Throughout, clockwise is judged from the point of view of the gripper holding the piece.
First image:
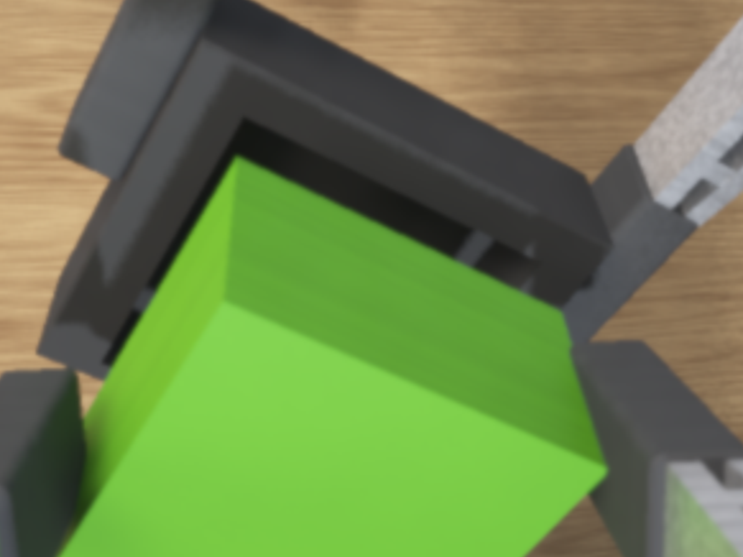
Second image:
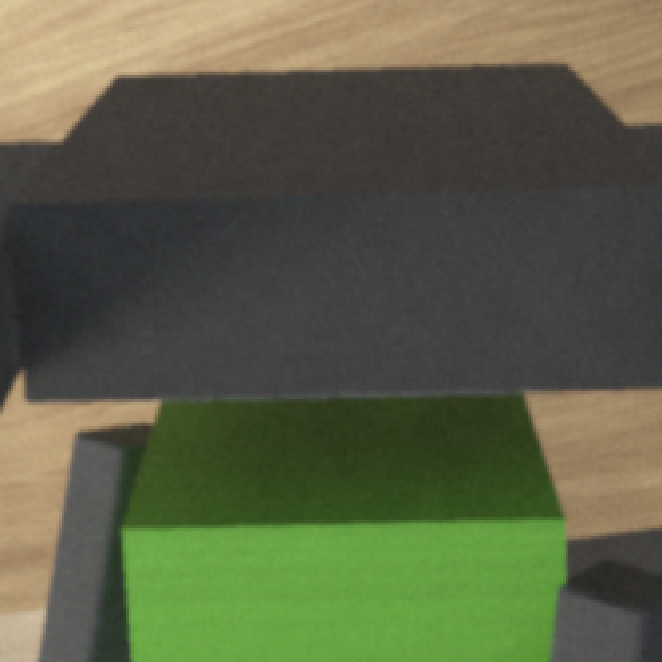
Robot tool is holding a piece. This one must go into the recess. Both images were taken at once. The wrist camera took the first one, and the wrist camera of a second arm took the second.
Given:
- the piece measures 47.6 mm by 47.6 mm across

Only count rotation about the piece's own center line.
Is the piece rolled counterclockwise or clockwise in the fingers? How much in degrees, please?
32° clockwise
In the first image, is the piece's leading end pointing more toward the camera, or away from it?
Away
